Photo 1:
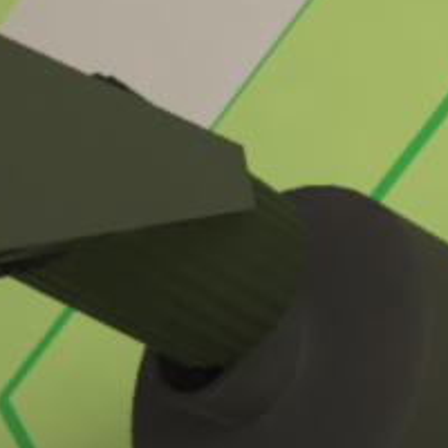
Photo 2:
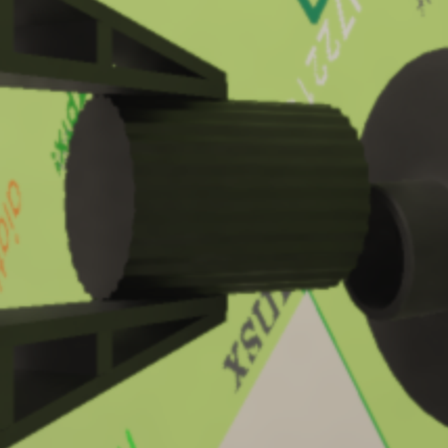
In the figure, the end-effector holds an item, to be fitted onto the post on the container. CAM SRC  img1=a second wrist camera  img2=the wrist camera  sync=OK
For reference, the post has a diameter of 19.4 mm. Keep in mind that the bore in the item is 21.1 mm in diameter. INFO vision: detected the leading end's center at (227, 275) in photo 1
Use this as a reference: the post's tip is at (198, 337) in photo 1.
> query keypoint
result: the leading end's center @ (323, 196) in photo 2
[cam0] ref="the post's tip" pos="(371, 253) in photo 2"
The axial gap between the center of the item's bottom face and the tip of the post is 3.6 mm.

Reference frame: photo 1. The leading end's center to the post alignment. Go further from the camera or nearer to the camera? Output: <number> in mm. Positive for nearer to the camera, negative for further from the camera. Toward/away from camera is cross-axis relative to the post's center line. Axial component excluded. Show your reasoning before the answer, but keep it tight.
Photo 1: leading end at (227, 275), post at (198, 337)
Photo 2: leading end at (323, 196), post at (371, 253)
Let g be the gap along the axis, d the offset away from photo 1's camera, and s the offset downward in photo 1
s ≈ -9.1 mm
In photo 1 it looks -0.2 mm out along the axis: 0.76 g + 0.65 d + 0.02 s = -0.2
In photo 2 it looks -8.8 mm across the axis (down is positive): 0.81 d + 0.58 s = -8.8
Solving: g = 3.7 mm, d = -4.3 mm
=> -4.3
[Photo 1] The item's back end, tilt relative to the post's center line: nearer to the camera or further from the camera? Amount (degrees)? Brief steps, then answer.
Leading end at (227, 275)
10 mm back along its center line: (177, 245)
If it were straight, that would be at (173, 250)
The difference has a component of 2.2 px nearer to the camera
At about 4.88 px/mm, that's 2.2 / 4.88 = 0.5 mm
Its back end leans asin(0.5 / 10) = 3° that way, so its leading end points further from the camera
=> Nearer, 3°
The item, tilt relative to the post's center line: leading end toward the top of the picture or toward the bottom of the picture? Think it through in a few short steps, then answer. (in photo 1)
Leading end at (227, 275)
10 mm back along its center line: (177, 245)
If it were straight, that would be at (173, 250)
The difference has a component of 5.9 px toward the top of the picture
At about 7.84 px/mm, that's 5.9 / 7.84 = 0.8 mm
Its back end leans asin(0.8 / 10) = 5° that way, so its leading end points toward the bottom of the picture
=> Down
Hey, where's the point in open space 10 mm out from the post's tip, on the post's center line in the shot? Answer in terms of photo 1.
(144, 314)
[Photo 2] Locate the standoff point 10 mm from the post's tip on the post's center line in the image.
(308, 261)
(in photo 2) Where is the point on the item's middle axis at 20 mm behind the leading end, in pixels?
(187, 197)
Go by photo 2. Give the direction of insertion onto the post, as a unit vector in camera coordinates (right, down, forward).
[0.77, -0.08, 0.64]
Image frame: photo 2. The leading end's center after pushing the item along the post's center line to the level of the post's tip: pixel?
(344, 194)
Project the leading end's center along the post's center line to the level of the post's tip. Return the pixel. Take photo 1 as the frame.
(246, 284)
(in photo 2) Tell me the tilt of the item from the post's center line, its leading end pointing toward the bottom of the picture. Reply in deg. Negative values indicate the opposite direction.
5
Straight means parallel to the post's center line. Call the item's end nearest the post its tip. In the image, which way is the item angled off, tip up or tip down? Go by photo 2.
Tip down
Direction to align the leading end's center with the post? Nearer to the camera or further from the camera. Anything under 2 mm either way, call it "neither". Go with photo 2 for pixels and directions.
Nearer
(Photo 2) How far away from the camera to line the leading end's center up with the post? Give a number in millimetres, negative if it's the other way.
-5.2
